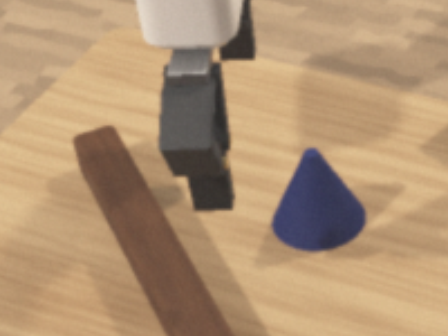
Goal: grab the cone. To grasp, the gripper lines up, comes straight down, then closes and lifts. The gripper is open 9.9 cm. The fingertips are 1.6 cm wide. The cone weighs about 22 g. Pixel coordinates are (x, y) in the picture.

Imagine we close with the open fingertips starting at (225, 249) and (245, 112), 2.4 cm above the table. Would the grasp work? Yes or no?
No
